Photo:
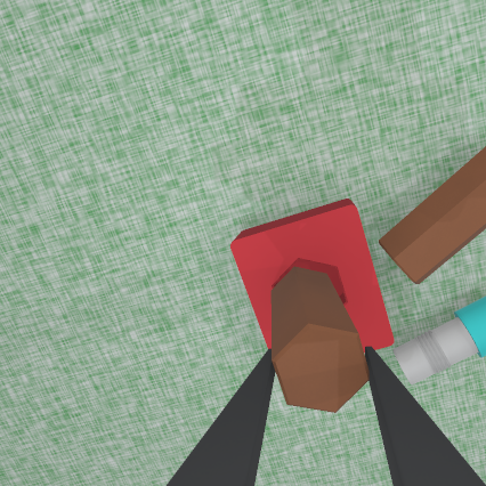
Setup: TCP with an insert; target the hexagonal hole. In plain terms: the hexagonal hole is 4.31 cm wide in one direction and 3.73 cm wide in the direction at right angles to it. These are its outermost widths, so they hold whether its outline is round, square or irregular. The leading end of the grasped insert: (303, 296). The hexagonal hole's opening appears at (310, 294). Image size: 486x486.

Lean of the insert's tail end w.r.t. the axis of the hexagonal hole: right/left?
right
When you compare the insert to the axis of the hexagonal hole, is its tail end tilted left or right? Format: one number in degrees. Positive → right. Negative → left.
6
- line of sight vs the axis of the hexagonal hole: 20°
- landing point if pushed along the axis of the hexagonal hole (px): (303, 293)
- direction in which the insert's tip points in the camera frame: [-0.10, -0.23, 0.97]
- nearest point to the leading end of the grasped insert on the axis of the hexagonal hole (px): (309, 296)
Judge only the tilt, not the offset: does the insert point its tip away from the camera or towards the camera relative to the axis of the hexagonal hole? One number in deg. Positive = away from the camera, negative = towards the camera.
2
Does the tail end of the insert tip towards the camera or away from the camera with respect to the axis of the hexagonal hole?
towards
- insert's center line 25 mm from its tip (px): (307, 311)
